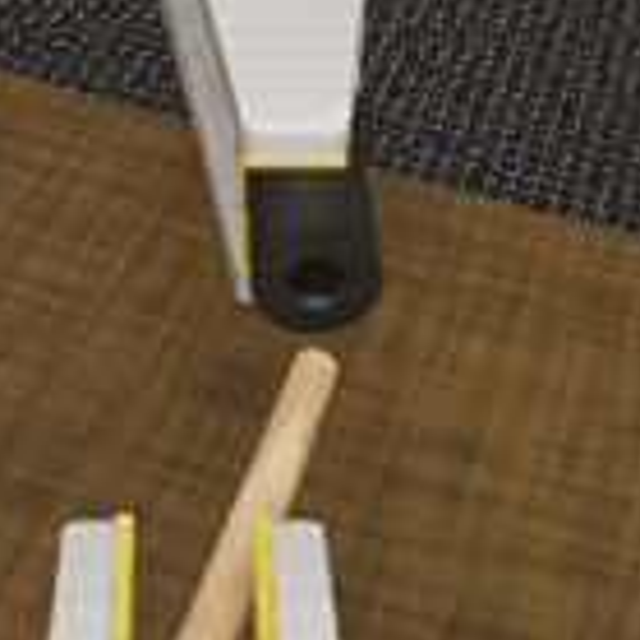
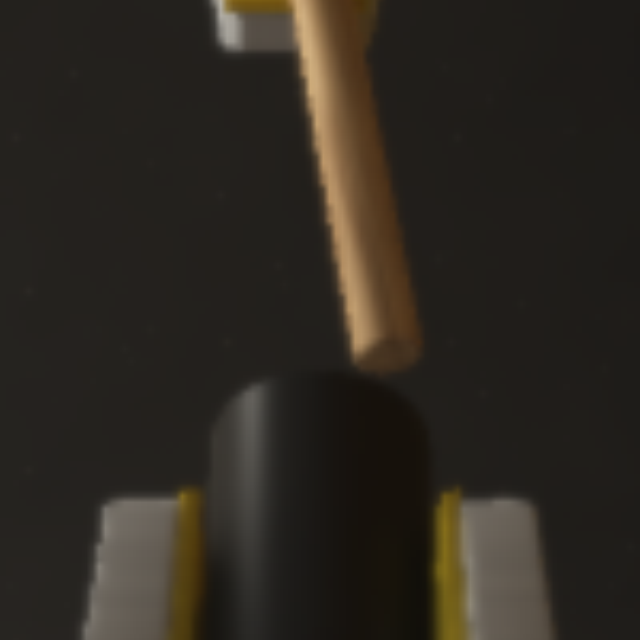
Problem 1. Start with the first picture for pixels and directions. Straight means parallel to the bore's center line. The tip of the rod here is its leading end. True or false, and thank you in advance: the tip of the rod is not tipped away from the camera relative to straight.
False
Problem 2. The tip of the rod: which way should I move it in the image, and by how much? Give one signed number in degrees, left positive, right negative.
15°
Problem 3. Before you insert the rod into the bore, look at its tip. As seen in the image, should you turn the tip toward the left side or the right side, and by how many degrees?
The left side, 15 degrees
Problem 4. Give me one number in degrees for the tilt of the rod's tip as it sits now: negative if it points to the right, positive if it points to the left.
-15°
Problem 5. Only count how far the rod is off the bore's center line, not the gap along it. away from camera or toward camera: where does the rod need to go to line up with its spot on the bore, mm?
toward camera, 4 mm
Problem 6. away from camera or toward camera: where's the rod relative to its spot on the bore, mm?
away from camera, 4 mm
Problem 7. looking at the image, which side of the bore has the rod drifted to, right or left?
left
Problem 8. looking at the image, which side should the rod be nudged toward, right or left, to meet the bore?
right
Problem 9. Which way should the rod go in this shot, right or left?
It should go right.
